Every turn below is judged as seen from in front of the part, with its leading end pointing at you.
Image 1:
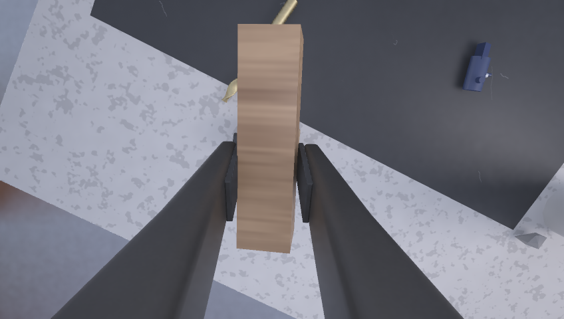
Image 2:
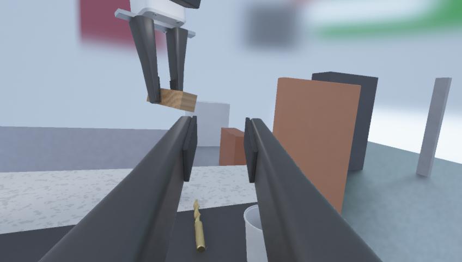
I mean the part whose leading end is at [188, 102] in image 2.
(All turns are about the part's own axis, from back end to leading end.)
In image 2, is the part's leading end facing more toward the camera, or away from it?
Toward

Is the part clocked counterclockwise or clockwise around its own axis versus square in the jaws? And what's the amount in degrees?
Clockwise, 9°
